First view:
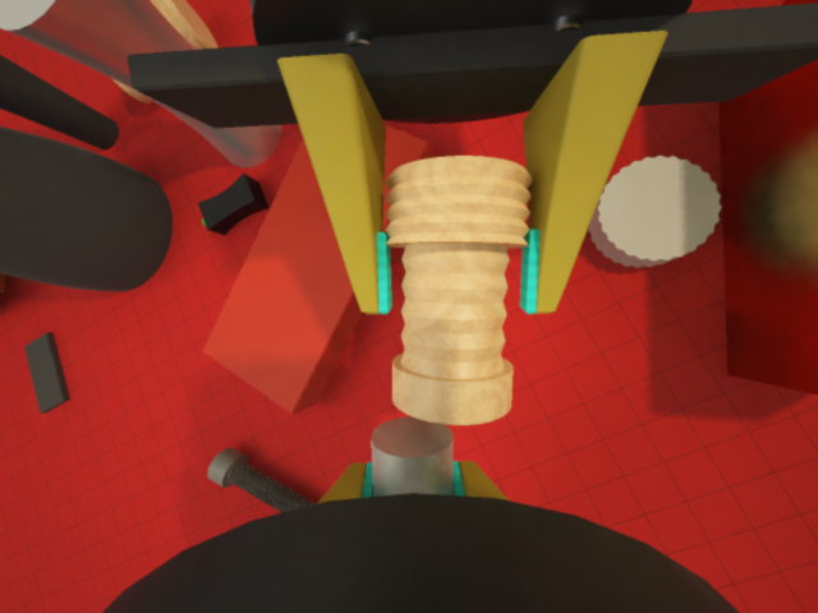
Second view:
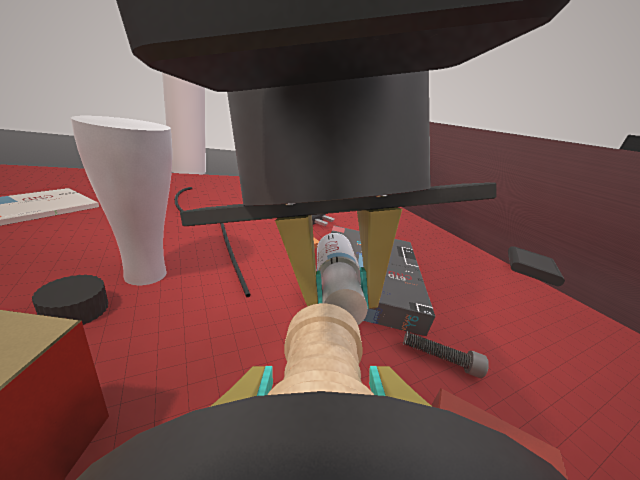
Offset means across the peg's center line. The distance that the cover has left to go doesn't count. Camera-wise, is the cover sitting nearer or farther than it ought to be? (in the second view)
farther
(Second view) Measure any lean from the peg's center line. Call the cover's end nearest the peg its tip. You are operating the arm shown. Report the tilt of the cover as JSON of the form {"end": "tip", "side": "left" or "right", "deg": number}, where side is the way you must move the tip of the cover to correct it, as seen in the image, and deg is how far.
{"end": "tip", "side": "left", "deg": 2}
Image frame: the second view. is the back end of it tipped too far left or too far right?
left
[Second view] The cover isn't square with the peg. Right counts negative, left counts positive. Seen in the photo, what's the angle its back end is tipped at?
2°
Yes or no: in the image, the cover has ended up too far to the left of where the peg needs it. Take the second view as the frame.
Yes
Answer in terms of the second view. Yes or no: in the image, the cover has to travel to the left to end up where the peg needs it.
No
